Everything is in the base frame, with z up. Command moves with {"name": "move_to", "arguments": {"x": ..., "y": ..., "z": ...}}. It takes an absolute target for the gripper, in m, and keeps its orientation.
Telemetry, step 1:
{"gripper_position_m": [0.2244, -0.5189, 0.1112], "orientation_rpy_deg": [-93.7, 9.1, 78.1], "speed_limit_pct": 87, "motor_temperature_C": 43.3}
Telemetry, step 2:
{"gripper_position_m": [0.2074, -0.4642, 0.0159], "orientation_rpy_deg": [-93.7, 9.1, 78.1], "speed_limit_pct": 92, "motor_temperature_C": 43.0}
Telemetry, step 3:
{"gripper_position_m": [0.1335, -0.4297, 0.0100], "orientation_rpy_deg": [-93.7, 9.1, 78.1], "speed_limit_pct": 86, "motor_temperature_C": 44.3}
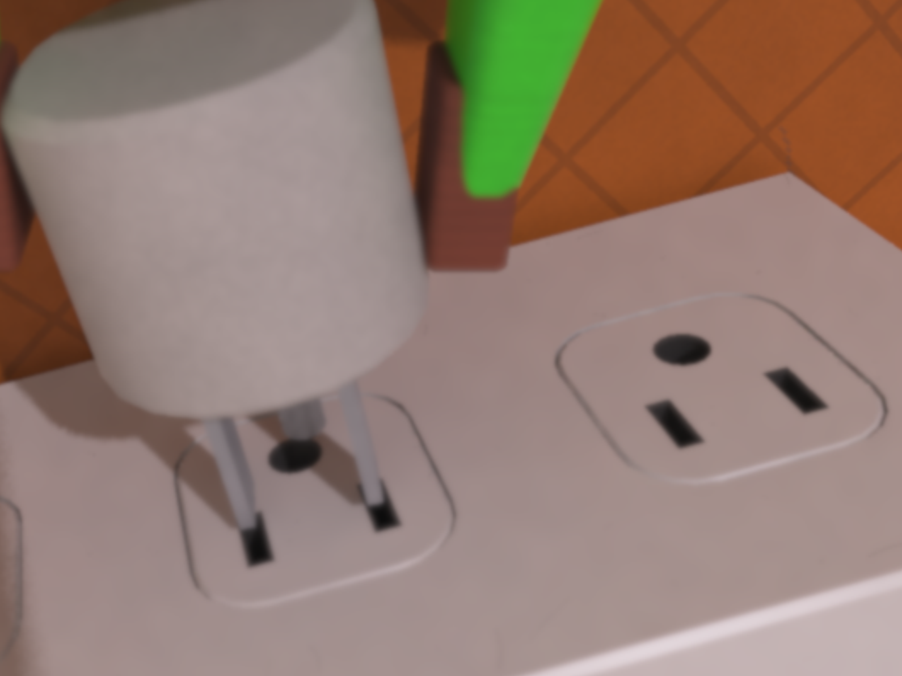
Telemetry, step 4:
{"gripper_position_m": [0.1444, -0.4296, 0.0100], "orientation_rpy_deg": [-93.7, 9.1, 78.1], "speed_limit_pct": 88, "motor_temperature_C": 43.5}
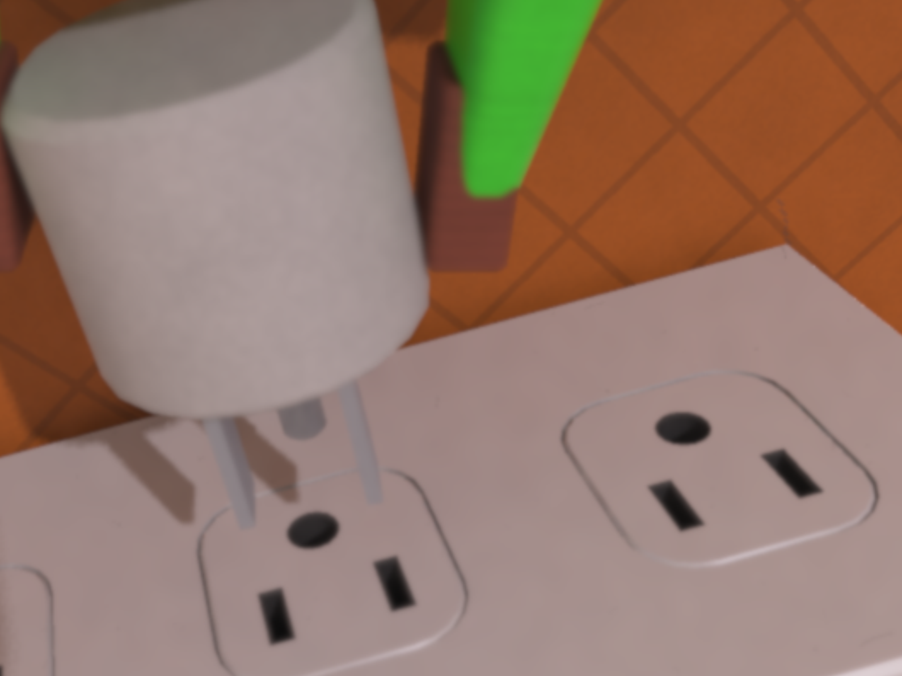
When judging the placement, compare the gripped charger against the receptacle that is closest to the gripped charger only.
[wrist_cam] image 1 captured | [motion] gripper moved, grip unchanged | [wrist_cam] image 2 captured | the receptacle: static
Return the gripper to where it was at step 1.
{"name": "move_to", "arguments": {"x": 0.2244, "y": -0.5189, "z": 0.1112}}

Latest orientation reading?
[-93.7, 9.1, 78.1]
